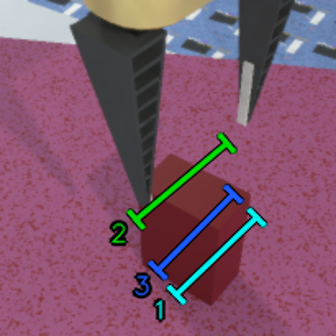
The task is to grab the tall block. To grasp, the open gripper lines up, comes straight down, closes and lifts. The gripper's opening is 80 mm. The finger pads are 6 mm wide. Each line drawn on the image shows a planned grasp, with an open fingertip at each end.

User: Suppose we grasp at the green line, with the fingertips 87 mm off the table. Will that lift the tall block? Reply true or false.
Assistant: false
